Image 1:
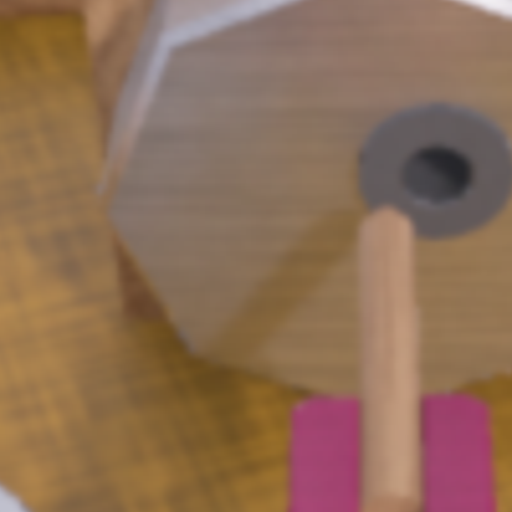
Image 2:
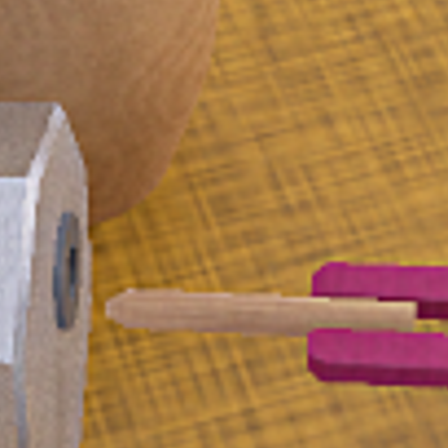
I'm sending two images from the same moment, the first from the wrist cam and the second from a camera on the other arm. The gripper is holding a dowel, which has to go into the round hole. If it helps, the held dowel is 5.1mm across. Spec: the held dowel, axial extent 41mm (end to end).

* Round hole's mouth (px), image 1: [437, 176]
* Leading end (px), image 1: [385, 213]
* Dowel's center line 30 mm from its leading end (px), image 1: [390, 425]
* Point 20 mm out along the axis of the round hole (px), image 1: [444, 304]
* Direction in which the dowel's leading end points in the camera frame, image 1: [-0.01, -0.53, 0.85]
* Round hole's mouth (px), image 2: [72, 271]
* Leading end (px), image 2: [105, 307]
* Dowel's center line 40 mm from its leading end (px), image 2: [407, 321]
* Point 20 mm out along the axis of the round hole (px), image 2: [220, 278]
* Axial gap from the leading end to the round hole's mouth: 5.0 mm
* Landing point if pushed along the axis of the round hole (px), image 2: [68, 305]
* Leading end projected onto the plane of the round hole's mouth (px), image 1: [385, 183]
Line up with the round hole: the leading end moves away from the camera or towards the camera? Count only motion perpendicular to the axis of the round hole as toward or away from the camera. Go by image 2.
Away
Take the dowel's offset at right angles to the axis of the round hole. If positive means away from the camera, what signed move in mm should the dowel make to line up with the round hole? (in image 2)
+2.6 mm
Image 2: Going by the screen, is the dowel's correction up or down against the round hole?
The correction is up on the screen.
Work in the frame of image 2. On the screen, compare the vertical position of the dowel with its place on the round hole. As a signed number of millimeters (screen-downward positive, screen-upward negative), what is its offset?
+4.6 mm
